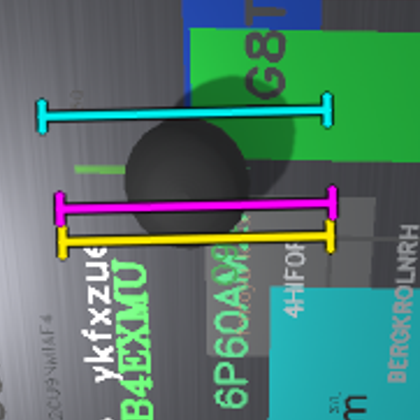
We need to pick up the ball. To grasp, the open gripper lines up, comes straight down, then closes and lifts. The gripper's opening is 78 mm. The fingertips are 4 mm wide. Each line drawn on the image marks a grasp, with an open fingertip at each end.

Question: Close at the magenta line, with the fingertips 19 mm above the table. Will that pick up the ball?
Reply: Yes.
